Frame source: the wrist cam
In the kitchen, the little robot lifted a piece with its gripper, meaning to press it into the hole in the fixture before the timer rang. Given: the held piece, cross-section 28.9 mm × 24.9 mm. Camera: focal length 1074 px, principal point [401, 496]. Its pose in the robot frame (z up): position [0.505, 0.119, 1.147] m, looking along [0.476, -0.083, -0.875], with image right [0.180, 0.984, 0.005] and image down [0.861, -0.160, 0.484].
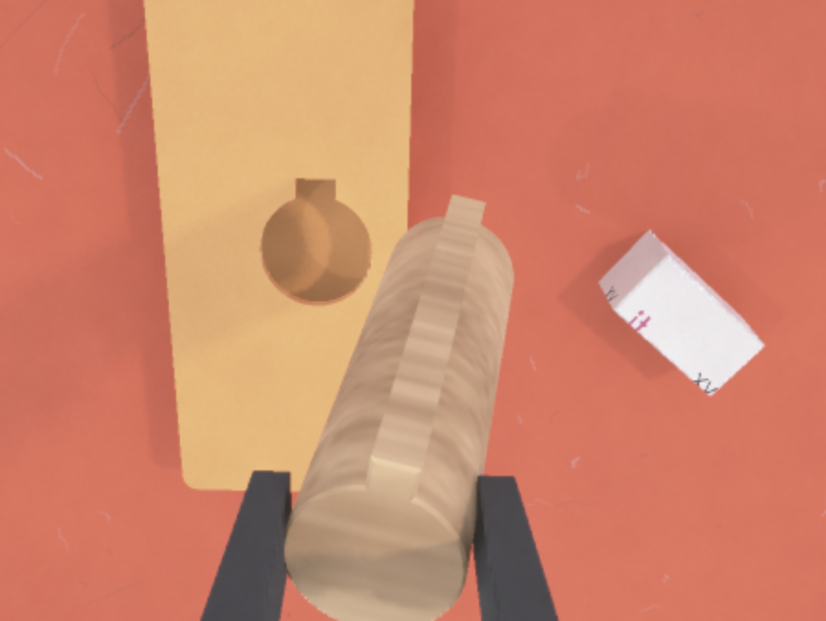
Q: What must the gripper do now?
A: Tilt the piece's rear end 9° right and 7° toward the top of the picture, pivoting on its tip. Roll it 10° counterclockwise, as seen from its rear end. Move the piece 31.1 mm left and 13.0 mm toward the bottom of the picture. Then guide it straight in.
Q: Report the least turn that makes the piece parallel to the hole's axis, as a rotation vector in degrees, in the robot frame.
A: [-10, -6, 0]
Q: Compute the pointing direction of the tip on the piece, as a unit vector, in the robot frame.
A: [-0.10, 0.18, -0.98]
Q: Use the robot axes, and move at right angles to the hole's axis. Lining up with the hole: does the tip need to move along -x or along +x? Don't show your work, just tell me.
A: +x
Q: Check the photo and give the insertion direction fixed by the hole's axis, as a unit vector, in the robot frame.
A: [0.00, 0.00, -1.00]
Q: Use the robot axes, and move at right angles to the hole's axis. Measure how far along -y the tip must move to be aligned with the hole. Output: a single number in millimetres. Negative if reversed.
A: +32.9
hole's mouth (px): [316, 252]
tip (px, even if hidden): [450, 275]
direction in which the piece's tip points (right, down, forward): [0.15, -0.59, 0.79]
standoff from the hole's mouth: 61.6 mm
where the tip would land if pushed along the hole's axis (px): [439, 200]
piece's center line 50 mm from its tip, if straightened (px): [464, 372]
